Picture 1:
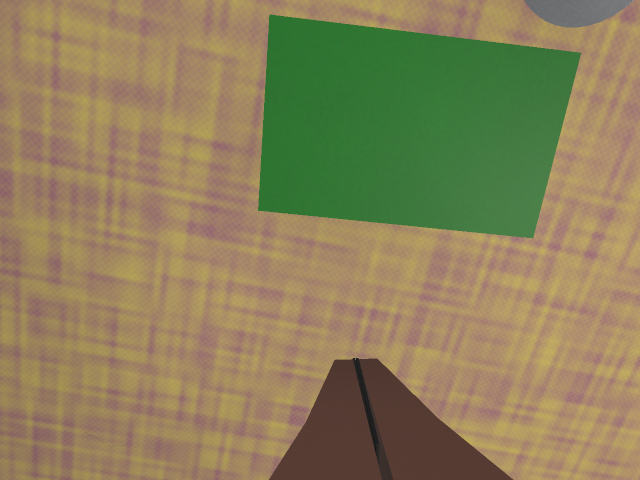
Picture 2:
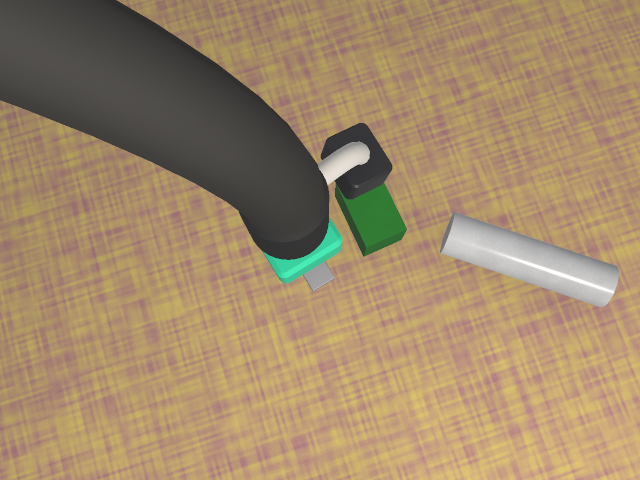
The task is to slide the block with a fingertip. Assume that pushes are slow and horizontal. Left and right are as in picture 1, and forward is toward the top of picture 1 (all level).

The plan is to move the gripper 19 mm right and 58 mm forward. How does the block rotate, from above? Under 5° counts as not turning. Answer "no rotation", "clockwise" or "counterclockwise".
counterclockwise

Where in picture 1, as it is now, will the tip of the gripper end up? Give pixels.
[434, 167]

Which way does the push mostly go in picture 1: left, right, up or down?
up
